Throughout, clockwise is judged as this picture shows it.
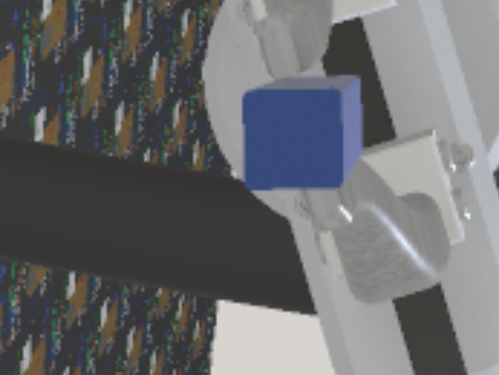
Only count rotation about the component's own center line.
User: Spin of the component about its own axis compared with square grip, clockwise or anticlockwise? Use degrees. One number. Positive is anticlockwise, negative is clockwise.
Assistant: -16
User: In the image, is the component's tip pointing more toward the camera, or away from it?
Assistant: toward
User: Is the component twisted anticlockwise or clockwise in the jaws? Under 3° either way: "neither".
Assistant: clockwise
